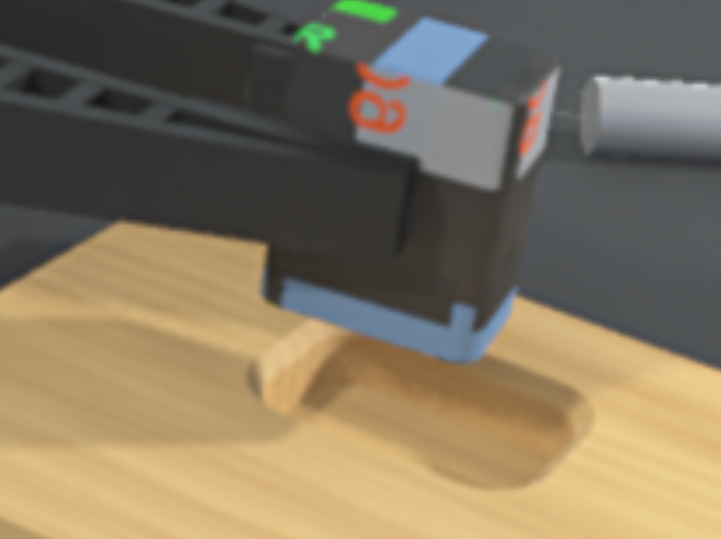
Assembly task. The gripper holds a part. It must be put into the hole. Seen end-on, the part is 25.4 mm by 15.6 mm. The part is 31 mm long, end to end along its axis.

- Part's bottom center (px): (386, 305)
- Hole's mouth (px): (421, 395)
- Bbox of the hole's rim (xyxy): [243, 308, 595, 493]
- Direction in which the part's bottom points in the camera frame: [-0.16, 0.90, 0.40]
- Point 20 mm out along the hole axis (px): (447, 234)
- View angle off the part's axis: 61.3°
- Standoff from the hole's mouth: 9.3 mm
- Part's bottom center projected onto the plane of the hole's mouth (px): (375, 378)
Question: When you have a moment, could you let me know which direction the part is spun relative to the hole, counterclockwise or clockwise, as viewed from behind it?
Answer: Counterclockwise
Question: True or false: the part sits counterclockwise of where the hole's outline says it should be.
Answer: True.
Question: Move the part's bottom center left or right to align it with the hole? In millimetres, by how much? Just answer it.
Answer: Right, 5.4 mm
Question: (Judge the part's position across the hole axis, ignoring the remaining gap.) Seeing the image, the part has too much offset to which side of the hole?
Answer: The left
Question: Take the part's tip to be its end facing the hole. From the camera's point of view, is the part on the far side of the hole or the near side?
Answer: The far side
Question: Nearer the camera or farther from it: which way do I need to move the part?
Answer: Nearer the camera.
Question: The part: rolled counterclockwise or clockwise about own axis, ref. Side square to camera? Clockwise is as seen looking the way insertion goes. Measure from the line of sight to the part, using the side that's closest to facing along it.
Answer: Clockwise
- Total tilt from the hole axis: 1.0°
